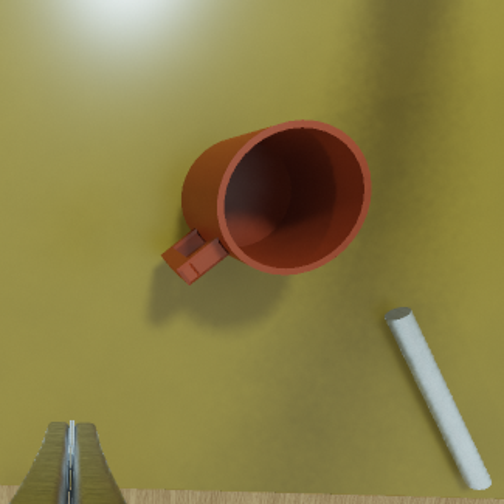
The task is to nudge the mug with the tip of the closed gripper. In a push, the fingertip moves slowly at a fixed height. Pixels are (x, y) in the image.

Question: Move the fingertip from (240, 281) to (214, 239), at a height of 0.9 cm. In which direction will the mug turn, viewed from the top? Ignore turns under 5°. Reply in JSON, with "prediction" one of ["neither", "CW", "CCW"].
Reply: {"prediction": "CW"}
